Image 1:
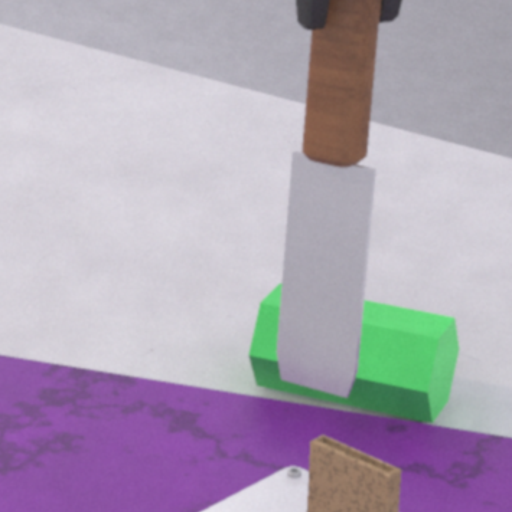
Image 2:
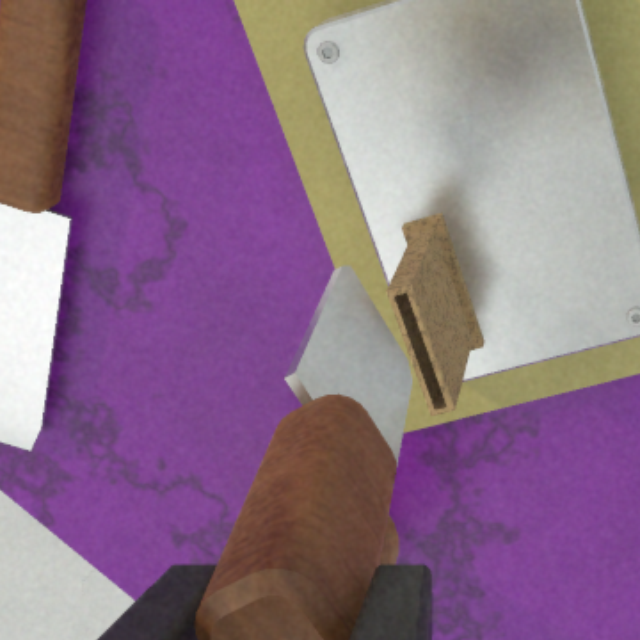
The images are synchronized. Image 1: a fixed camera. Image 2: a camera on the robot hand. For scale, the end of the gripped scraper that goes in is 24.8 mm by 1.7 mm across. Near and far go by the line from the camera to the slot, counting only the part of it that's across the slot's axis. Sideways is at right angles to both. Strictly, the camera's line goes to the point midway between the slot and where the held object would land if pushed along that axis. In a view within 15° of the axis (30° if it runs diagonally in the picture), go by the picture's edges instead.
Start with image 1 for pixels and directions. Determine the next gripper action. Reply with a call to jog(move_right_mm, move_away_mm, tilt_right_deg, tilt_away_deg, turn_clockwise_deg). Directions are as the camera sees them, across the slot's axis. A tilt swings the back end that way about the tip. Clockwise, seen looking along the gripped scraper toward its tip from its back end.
jog(12.5, -7.9, -2, -5, 12)

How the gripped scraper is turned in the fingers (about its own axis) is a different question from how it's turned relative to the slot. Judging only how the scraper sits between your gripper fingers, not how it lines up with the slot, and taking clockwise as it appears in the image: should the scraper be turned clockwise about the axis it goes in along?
Yes

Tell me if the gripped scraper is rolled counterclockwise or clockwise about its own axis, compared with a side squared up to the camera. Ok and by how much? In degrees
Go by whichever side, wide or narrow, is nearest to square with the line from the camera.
clockwise, 26.5°
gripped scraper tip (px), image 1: [314, 388]
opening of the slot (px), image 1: [355, 454]
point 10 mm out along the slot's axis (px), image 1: [357, 422]
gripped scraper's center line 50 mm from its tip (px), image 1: [328, 218]
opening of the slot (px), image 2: [421, 352]
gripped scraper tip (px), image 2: [377, 314]
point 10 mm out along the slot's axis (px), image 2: [414, 371]
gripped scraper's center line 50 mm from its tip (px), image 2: [349, 407]
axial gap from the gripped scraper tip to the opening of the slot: 15.8 mm
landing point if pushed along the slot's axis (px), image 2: [390, 288]
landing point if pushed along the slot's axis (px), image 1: [311, 438]

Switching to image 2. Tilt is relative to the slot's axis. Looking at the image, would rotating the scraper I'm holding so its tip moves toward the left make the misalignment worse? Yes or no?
Yes

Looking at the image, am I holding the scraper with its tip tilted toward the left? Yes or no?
Yes
